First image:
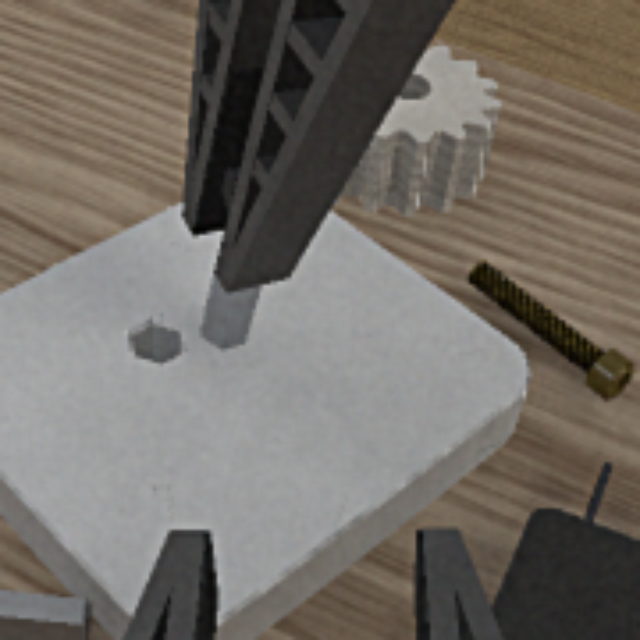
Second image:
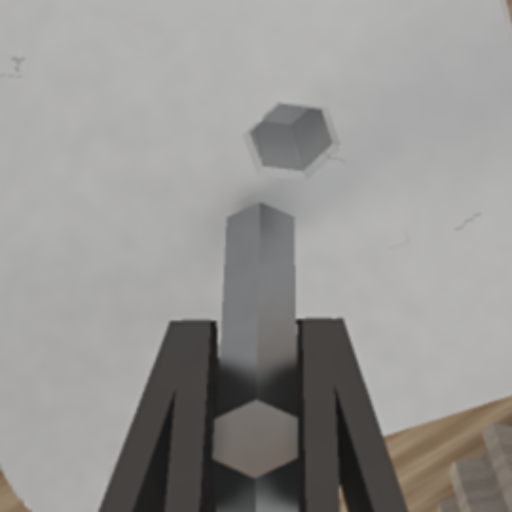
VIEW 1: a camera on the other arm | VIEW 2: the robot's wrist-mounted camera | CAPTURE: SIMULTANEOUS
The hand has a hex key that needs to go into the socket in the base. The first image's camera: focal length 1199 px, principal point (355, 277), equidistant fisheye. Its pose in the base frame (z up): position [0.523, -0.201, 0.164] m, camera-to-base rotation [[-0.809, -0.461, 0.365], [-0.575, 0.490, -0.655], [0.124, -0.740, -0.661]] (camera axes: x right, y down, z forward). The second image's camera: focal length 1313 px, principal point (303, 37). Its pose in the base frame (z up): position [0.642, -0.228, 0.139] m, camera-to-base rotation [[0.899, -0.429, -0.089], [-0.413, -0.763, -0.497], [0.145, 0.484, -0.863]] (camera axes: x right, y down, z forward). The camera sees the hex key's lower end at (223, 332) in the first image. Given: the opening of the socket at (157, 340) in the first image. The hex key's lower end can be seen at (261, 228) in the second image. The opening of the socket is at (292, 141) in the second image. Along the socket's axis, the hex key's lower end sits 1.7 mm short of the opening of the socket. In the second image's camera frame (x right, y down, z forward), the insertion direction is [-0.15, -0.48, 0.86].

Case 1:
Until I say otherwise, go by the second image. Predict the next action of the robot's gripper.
Swing the hex key's back end 8° right and 3° toward the camera, pivoting on its tip. Turn it 15° counterclockwise, as seen from its back end. Move the hex key 6 mm right and 10 mm toward the camera. Then slide it straight in.
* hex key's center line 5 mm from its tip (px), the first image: (228, 313)
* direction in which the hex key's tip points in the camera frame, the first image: [-0.25, 0.67, 0.70]
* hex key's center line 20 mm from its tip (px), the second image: (258, 356)
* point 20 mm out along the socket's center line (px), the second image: (319, 249)
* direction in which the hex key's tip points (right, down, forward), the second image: [-0.01, -0.55, 0.83]
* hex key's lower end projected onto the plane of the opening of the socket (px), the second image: (259, 220)
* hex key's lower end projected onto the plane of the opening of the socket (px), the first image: (222, 339)

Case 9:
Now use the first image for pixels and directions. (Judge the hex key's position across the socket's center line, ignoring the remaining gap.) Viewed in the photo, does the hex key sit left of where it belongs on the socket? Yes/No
No

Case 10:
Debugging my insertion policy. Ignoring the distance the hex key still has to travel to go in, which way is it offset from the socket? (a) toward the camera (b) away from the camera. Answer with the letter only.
b

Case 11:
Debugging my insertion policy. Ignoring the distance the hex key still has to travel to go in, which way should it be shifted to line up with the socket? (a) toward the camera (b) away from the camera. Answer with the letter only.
a
